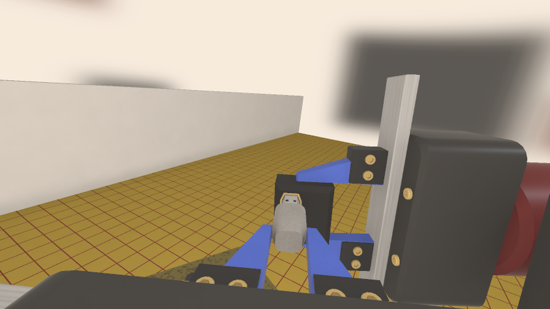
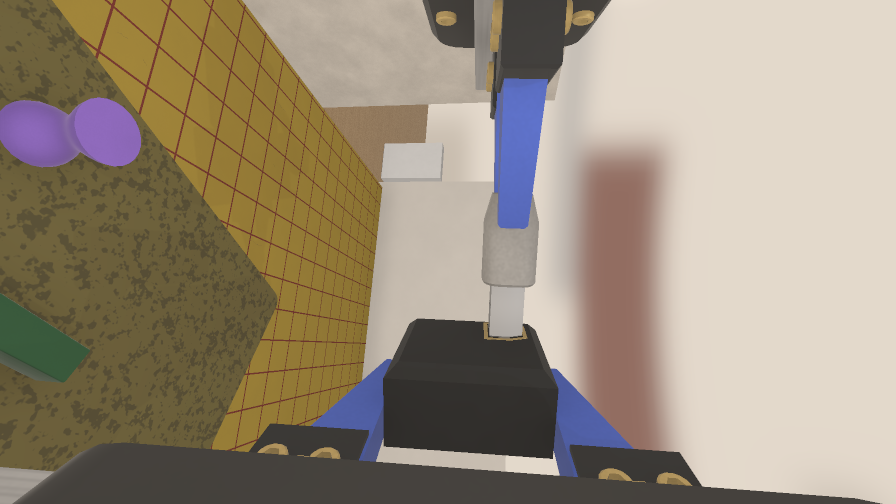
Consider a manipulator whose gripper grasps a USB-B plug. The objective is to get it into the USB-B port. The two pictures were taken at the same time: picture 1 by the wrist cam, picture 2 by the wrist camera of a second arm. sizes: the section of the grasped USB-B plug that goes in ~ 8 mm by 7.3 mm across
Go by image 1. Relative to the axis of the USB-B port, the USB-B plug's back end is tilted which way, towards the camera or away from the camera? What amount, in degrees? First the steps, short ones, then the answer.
Tip at (290, 202)
30 mm back along its center line: (288, 239)
If it were straight, that would be at (288, 239)
The difference has a component of 0.0 px towards the camera
At about 2.49 px/mm, that's 0.0 / 2.49 = 0.0 mm
Its back end leans asin(0.0 / 30) = 0° that way
=> 0°
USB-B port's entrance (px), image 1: (290, 202)
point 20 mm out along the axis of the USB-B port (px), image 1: (289, 224)
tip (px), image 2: (504, 330)
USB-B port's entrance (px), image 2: (504, 331)
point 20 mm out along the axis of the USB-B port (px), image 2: (509, 245)
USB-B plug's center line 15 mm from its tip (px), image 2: (508, 267)
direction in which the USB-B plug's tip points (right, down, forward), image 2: [-0.03, 0.98, 0.18]
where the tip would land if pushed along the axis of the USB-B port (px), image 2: (504, 331)
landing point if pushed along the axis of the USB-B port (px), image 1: (290, 202)
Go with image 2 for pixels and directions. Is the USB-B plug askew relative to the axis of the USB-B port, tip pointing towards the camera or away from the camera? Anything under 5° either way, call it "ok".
ok
